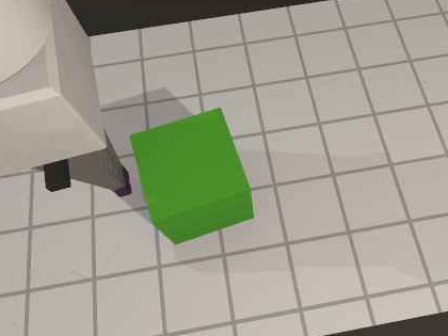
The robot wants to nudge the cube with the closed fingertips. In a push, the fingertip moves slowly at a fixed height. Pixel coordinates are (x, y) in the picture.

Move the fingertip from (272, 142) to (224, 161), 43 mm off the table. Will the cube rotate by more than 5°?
No.
